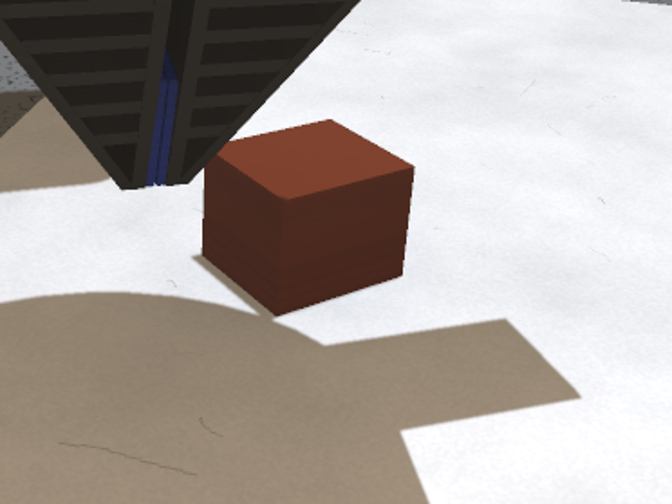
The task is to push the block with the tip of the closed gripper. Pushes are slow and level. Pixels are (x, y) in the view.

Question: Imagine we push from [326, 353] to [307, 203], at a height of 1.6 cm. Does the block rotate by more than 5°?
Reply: Yes.
